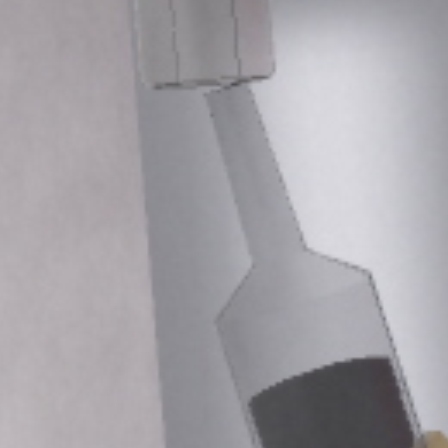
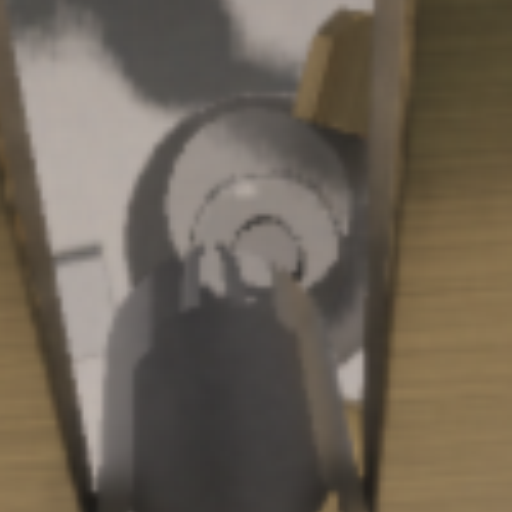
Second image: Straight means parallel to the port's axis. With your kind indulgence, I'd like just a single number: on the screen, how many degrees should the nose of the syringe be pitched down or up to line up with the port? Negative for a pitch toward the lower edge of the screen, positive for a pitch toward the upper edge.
-14°

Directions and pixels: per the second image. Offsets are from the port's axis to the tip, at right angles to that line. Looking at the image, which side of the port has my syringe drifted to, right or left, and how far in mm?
Left, 3.5 mm

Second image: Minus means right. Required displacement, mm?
-3.5 mm

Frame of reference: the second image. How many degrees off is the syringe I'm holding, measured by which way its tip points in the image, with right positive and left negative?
-2°

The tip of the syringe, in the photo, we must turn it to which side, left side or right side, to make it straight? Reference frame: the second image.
right

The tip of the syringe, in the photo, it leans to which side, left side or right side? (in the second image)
left
